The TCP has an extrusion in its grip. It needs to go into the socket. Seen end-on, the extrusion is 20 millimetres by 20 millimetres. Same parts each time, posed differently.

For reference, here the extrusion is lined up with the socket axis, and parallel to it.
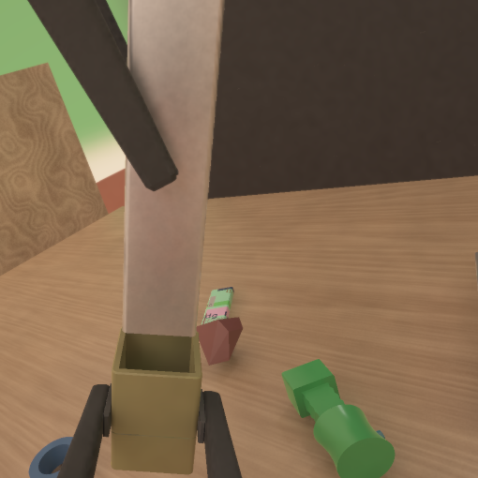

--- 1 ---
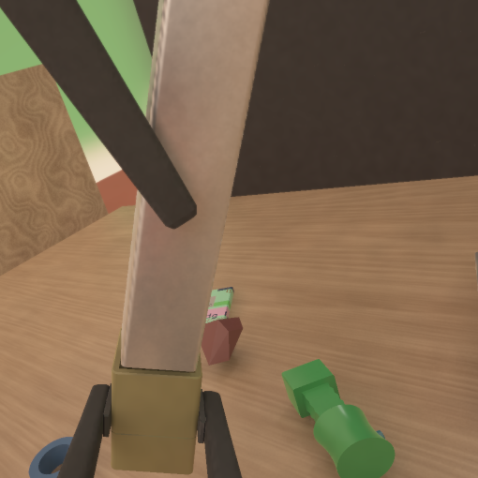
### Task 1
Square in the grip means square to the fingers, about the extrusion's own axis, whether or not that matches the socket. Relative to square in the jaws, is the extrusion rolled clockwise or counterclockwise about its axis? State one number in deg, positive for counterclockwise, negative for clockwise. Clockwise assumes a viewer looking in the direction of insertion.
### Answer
0

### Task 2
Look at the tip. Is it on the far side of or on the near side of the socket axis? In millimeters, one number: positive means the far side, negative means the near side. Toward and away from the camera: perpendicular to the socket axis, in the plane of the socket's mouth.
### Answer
-7

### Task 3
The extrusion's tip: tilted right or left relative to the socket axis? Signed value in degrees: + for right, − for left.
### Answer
-5

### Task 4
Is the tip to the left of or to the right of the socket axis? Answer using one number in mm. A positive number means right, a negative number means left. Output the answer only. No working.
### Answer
0

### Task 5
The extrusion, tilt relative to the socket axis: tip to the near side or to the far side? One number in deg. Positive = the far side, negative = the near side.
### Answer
2

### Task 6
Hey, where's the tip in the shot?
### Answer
(156, 346)

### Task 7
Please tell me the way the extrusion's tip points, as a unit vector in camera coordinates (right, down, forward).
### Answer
[-0.12, 0.91, 0.39]

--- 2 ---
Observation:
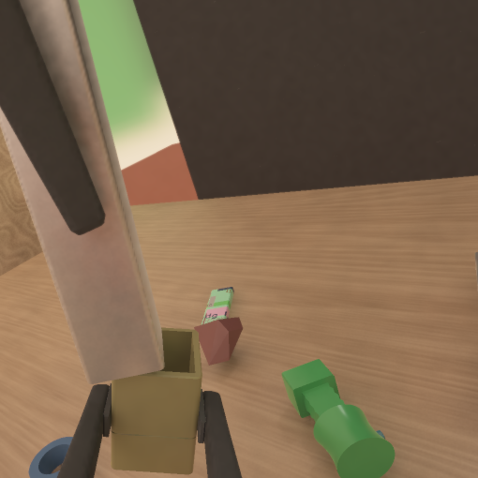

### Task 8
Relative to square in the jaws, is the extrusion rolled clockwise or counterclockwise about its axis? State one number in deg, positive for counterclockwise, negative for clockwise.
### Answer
-13

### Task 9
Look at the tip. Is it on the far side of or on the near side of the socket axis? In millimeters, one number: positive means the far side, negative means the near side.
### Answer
-11

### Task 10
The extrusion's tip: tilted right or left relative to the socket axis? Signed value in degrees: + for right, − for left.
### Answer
15

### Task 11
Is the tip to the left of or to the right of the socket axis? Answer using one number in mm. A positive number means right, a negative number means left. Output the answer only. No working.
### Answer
-9

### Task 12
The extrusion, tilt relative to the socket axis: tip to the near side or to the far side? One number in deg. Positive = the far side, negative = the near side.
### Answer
0

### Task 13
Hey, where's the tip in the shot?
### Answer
(126, 354)

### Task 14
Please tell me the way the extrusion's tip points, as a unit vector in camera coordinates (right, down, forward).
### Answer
[0.22, 0.91, 0.36]

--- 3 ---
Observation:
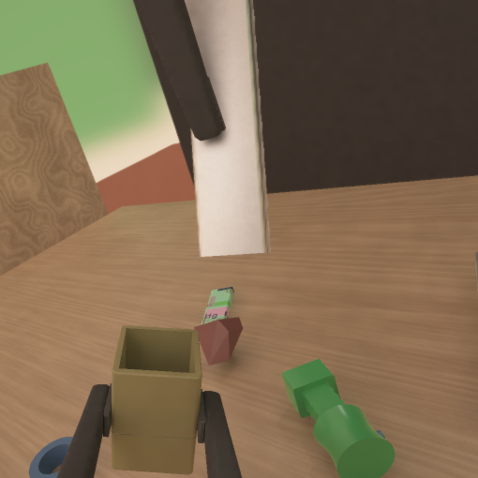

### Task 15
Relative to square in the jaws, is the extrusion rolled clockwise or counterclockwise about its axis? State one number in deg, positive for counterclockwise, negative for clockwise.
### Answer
13

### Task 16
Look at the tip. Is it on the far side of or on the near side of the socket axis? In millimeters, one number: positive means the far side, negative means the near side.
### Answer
19

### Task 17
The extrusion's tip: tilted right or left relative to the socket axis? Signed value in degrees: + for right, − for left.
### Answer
9

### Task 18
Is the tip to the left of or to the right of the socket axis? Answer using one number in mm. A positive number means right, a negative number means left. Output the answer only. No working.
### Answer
21

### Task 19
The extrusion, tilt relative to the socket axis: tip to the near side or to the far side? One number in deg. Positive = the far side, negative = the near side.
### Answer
-22

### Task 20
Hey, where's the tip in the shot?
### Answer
(236, 254)

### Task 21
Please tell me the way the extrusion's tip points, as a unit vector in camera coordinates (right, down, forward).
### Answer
[0.06, 1.00, -0.02]

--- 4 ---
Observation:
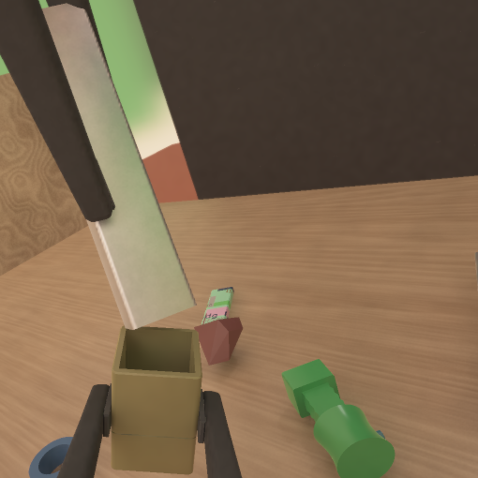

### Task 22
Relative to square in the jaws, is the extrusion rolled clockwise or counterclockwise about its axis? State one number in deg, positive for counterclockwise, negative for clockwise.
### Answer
31

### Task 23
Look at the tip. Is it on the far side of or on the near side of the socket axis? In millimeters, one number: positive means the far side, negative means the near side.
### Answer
5

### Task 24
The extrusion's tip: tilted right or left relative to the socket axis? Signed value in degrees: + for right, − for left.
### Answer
23

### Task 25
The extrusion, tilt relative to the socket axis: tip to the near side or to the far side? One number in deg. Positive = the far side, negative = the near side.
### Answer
-26

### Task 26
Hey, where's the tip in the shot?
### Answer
(159, 317)

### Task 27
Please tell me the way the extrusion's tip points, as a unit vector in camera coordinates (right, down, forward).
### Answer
[0.35, 0.93, -0.08]

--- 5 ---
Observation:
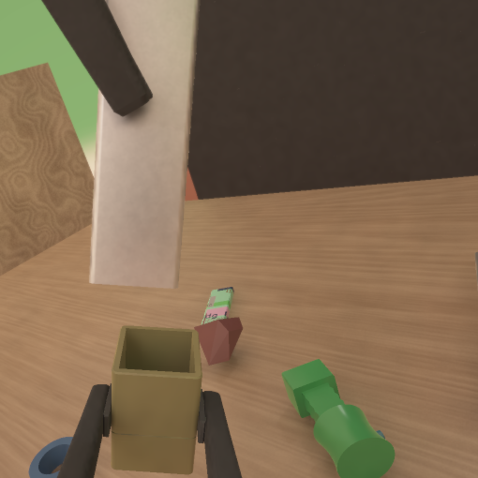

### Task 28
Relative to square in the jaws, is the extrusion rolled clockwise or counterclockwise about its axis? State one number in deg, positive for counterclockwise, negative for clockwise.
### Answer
5

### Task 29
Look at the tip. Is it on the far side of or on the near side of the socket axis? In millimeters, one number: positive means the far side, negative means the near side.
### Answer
-15

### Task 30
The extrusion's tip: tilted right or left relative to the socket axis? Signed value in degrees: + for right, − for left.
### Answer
-1

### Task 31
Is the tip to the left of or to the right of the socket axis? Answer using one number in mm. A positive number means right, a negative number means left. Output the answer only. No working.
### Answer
-7

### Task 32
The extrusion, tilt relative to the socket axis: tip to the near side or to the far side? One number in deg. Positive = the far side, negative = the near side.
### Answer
-14

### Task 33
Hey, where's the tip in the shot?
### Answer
(134, 277)

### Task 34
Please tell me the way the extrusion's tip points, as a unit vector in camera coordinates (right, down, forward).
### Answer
[-0.07, 0.99, 0.13]

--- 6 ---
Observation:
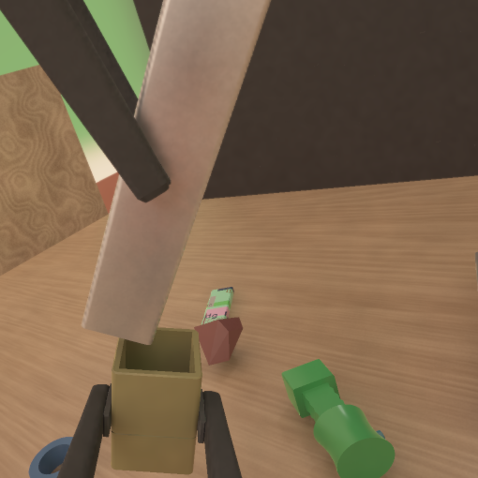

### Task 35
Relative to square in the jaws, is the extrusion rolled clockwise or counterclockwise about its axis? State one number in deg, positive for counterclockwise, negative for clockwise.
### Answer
1

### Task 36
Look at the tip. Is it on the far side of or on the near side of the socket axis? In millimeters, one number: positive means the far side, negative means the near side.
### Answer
0

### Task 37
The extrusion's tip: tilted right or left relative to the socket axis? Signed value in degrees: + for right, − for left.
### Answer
-13

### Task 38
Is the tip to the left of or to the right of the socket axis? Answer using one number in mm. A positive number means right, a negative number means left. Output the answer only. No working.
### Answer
-11

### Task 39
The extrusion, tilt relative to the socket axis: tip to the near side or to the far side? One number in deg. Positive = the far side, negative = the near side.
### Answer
5

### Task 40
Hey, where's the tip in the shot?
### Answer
(120, 315)

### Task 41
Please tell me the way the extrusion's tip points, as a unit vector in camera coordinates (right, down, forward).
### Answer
[-0.27, 0.86, 0.43]

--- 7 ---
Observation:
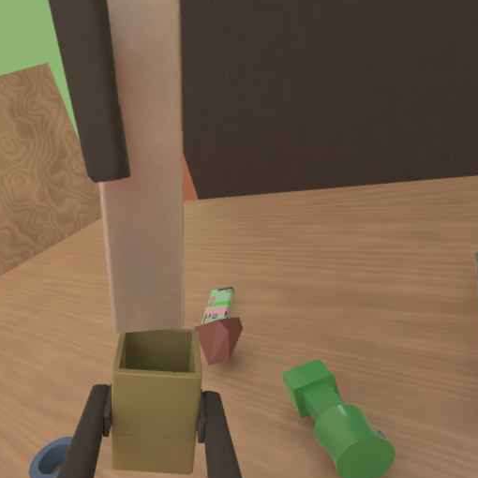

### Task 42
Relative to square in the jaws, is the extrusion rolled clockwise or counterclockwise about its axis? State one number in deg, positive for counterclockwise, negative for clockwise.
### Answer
22

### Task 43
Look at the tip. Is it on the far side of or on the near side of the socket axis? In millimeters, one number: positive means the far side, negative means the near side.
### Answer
3

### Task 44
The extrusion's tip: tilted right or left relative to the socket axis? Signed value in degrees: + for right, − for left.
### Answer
5

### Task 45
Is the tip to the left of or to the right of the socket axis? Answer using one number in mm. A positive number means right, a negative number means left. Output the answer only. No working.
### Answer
-4

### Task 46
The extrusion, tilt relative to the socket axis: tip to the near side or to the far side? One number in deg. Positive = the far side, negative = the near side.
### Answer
5

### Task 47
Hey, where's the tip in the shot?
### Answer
(147, 310)

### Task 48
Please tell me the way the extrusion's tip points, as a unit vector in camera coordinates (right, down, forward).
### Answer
[0.04, 0.89, 0.45]
